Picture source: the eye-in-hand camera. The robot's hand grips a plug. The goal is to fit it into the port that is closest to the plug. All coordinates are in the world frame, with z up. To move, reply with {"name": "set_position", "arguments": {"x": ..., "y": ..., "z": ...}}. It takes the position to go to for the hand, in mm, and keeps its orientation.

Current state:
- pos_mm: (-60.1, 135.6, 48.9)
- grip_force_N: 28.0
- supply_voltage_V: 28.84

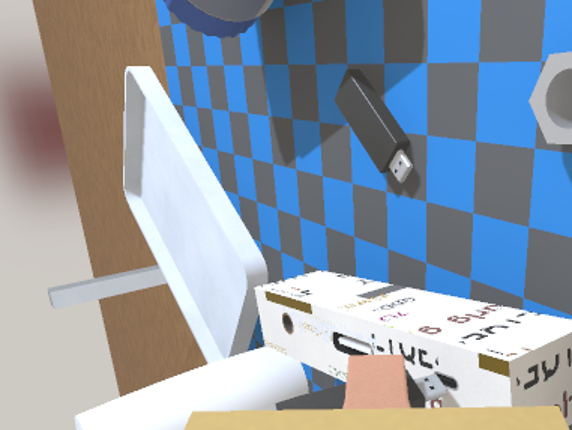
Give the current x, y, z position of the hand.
(-60.1, 135.6, 48.9)
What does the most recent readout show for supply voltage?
28.84 V
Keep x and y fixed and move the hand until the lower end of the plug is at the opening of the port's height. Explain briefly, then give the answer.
Now at (-60.1, 135.6, 48.9)
Move by (0.0, 0.0, -3.4)
x: -60.1 + 0.0 = -60.1
y: 135.6 + 0.0 = 135.6
z: 48.9 - 3.4 = 45.5
Answer: {"name": "set_position", "arguments": {"x": -60.1, "y": 135.6, "z": 45.5}}
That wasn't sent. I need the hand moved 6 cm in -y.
{"name": "set_position", "arguments": {"x": -60.1, "y": 75.6, "z": 48.9}}
